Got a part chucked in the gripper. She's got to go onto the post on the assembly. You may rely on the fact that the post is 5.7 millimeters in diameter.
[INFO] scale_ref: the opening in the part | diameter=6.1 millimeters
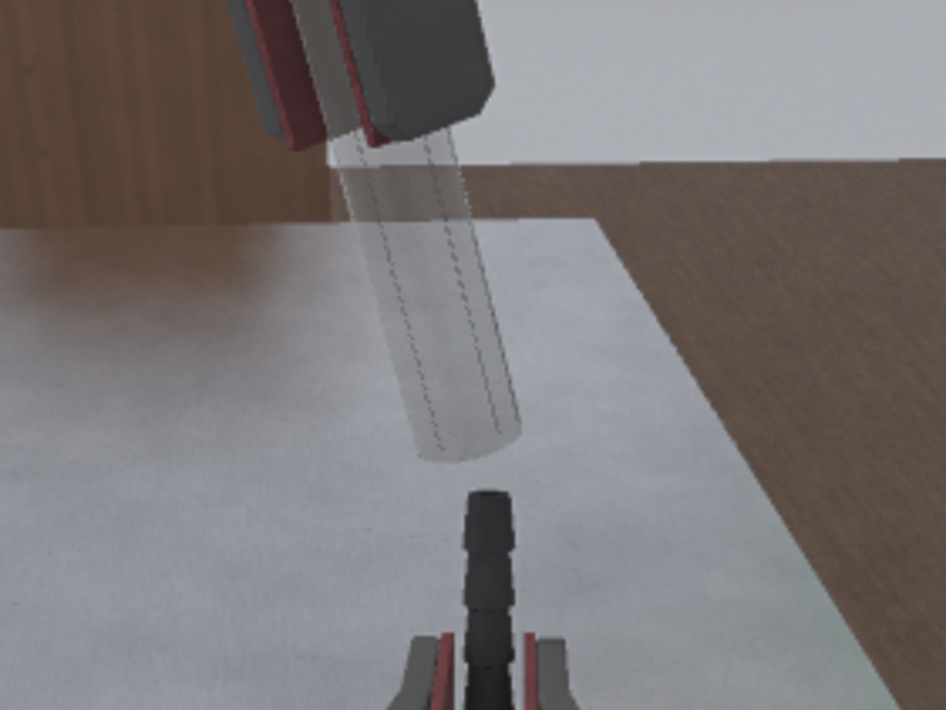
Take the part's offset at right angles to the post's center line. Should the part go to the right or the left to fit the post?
It should go to the right.
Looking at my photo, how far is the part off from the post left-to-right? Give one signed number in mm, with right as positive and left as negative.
-1.9 mm
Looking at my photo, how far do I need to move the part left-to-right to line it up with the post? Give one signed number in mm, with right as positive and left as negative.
+1.9 mm
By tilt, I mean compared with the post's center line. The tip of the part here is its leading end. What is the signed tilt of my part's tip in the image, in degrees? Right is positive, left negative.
14°
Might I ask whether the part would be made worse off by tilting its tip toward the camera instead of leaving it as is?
No
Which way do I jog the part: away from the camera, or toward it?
away
